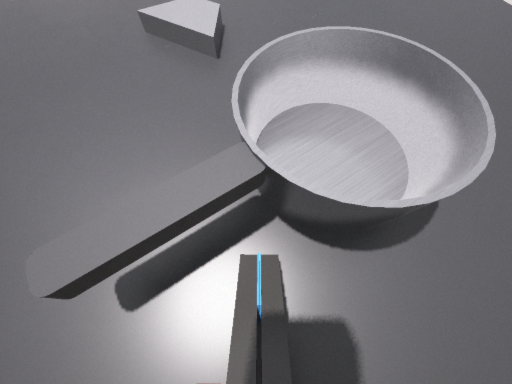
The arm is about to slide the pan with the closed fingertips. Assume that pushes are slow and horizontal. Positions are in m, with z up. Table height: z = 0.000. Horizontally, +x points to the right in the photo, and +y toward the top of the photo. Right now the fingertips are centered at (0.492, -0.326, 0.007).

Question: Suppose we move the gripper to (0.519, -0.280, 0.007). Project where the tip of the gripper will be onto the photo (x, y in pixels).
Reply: (296, 195)

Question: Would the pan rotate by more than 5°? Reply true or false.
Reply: false
